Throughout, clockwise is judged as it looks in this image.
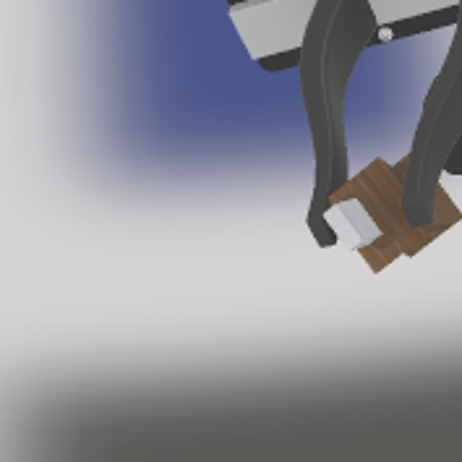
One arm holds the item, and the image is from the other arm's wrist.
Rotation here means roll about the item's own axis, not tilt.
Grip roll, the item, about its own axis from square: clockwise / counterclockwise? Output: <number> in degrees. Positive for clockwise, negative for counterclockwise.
-25
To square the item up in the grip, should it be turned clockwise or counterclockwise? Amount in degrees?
clockwise, 25 degrees
